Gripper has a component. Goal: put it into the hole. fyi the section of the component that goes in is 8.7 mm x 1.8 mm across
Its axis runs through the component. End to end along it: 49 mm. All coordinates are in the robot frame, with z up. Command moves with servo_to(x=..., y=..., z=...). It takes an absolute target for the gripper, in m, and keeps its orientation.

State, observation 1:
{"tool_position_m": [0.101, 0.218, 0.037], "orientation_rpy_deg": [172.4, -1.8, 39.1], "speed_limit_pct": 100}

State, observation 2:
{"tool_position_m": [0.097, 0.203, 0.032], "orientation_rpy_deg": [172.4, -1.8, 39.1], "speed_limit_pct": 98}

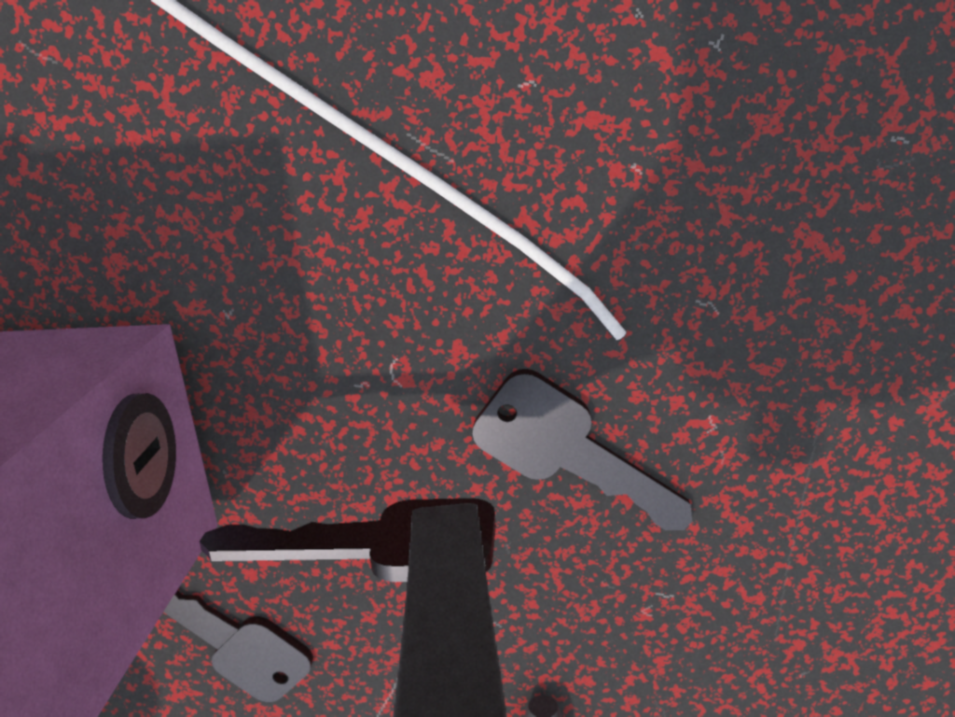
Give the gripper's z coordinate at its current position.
0.032
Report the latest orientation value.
[172.4, -1.8, 39.1]
